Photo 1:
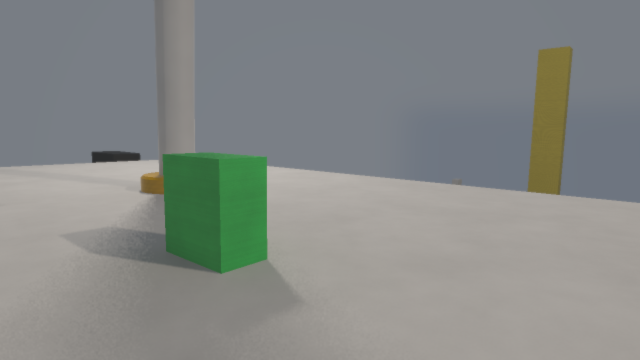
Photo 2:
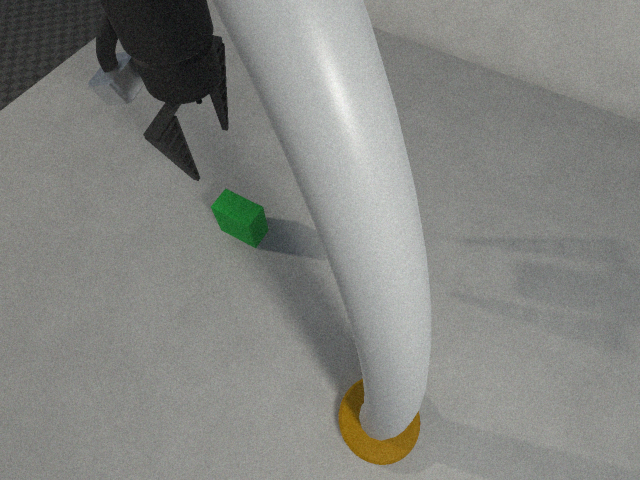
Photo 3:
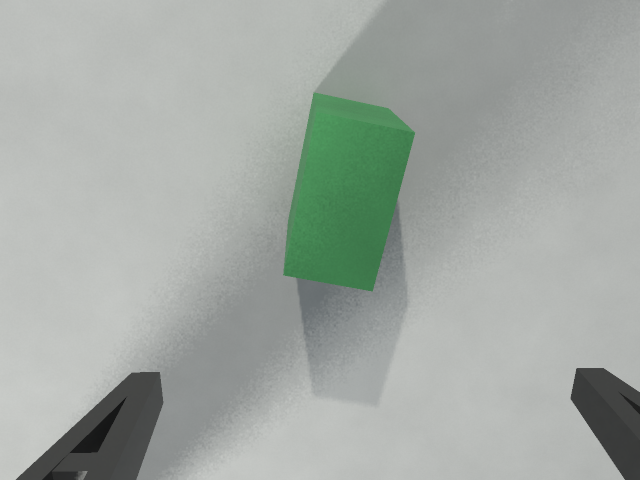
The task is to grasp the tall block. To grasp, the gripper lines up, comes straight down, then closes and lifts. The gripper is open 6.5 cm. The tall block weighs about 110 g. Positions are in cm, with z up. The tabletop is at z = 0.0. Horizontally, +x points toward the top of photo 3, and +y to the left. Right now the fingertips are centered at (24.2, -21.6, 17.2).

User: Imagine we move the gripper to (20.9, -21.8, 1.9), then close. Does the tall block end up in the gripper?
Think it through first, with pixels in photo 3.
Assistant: Open fingertips: (260, 239) and (408, 239)
Their height above the table: 1.9 cm
Way in: clear.
The fingers overlap it by 4.4 cm from their tips.
Width at the pads: 3.3 cm
Once gripped, the pads press on it about 5° from head-on.
Weight: about 110 g
Center of mass: (340, 183), 2.9 cm horizontally from the middle of where it's gripped
The pads can hold that.
Answer: Yes

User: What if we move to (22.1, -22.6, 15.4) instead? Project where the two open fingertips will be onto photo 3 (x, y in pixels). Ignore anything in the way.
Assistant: (247, 421) and (567, 418)

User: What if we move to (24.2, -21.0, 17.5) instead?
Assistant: (120, 398) and (545, 394)
